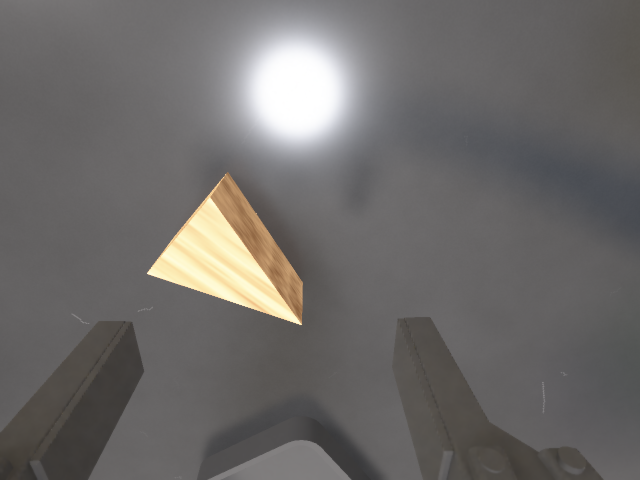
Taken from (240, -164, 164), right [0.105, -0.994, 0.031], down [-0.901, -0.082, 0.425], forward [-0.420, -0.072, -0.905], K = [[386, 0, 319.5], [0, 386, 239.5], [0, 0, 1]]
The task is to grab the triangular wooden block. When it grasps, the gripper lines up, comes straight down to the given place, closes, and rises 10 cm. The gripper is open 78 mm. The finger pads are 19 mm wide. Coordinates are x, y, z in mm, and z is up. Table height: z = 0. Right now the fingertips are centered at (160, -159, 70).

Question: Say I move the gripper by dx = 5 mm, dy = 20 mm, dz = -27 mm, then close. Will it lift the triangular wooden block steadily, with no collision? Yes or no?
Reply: No

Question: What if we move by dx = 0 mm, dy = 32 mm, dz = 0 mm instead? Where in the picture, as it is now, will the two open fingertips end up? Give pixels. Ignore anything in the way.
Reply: (26, 339) and (289, 336)

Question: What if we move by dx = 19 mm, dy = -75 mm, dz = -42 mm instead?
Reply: (372, 249) and (565, 248)

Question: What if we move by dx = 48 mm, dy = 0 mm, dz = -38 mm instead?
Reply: (170, 159) and (397, 159)

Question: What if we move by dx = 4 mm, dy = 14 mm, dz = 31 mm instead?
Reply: (17, 422) and (365, 415)

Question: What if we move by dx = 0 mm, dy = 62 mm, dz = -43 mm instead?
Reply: (19, 263) and (220, 261)

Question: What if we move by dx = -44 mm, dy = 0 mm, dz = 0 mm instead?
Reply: (150, 445) and (371, 440)

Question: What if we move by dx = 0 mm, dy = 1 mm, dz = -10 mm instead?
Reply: (148, 326) and (385, 323)
